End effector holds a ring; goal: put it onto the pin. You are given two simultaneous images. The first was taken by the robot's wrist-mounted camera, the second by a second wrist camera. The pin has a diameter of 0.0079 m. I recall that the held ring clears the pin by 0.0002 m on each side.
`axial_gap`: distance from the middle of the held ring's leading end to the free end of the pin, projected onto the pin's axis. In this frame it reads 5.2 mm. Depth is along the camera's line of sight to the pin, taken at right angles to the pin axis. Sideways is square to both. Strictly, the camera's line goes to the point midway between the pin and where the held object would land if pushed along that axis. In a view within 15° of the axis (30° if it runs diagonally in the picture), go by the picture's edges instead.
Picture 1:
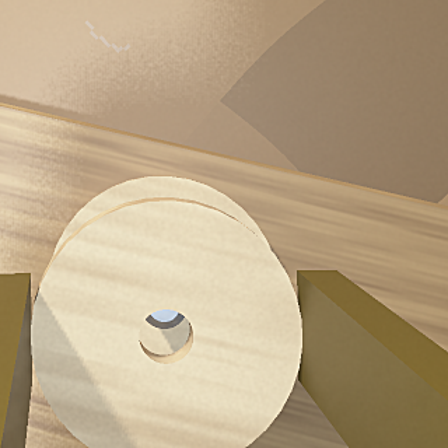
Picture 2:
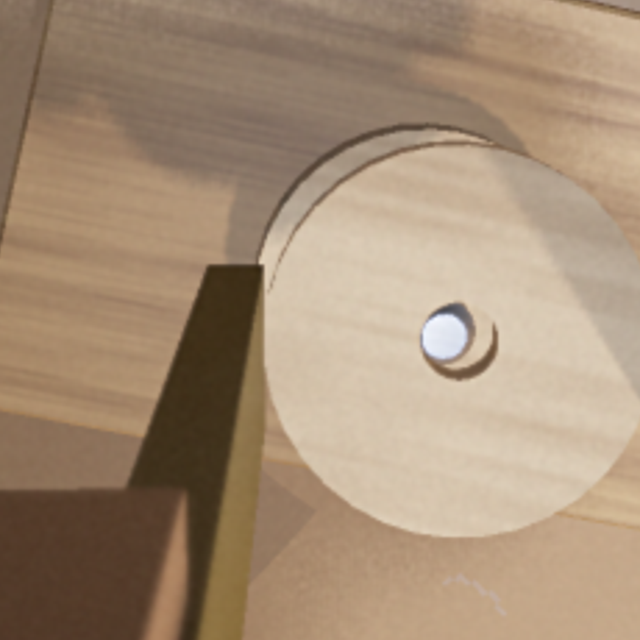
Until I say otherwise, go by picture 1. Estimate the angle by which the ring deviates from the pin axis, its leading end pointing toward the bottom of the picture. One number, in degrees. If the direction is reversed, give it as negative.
-5
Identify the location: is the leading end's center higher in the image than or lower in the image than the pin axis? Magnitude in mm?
lower, 2.6 mm
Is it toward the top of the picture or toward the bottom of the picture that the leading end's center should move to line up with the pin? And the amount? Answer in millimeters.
up, 2.6 mm
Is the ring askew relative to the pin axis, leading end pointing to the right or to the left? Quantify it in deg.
left, 5°
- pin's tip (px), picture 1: (163, 306)
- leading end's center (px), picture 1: (163, 328)
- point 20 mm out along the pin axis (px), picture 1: (165, 329)
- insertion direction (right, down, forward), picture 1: [0.10, 0.09, 0.99]
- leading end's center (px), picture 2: (455, 330)
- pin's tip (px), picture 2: (444, 336)
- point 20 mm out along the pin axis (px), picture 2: (482, 410)
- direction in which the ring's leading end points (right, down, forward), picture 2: [0.01, 0.00, 1.00]
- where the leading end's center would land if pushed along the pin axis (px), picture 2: (446, 314)
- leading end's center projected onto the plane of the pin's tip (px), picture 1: (162, 322)
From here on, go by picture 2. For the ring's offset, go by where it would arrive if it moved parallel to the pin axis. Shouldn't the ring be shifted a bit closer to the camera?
No
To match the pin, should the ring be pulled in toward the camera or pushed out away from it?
Pushed out
